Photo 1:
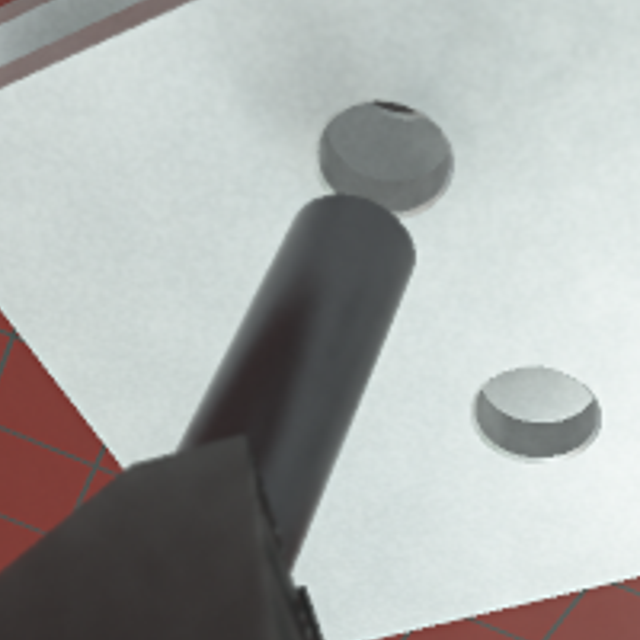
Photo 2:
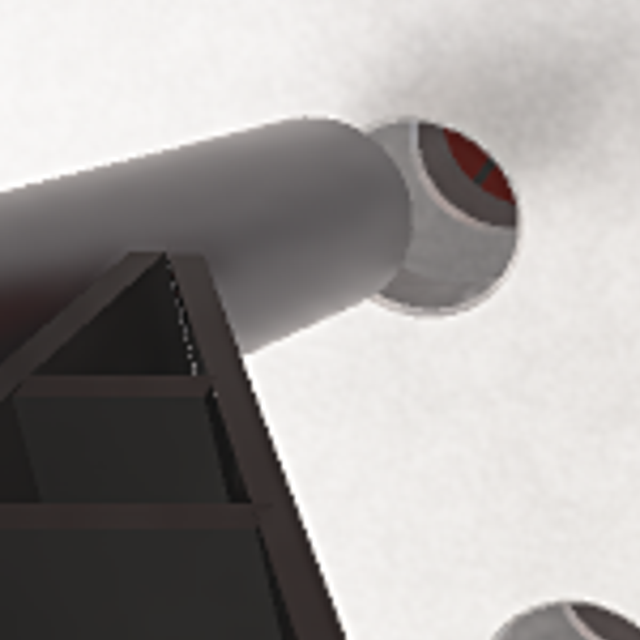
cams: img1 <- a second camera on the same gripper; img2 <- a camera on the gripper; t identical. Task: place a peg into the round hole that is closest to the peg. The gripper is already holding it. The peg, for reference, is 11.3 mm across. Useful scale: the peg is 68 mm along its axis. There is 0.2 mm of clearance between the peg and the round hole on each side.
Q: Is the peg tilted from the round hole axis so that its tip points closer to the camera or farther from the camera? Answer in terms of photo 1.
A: Closer
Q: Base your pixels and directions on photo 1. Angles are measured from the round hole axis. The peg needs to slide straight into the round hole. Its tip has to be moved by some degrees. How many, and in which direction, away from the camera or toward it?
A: 4 degrees, away from the camera.
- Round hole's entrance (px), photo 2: [419, 218]
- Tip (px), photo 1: [352, 247]
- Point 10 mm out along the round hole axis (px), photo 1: [367, 226]
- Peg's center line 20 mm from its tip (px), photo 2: [163, 268]
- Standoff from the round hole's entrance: 8.1 mm
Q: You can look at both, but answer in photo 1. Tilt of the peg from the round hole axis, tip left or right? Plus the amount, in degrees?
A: 7° right
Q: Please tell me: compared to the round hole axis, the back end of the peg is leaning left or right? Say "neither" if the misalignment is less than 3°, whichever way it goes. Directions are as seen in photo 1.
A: Left
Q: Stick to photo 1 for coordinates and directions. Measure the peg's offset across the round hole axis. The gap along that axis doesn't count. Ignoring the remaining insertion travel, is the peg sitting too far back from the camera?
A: Yes.
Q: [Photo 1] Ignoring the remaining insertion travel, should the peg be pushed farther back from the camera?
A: No.
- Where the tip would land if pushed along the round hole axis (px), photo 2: [362, 177]
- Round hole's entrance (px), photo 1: [382, 161]
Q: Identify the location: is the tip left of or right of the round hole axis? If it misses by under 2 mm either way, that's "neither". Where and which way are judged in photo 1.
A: neither
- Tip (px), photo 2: [314, 214]
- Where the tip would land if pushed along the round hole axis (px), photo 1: [364, 195]
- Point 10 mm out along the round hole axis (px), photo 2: [362, 267]
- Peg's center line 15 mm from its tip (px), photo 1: [300, 361]
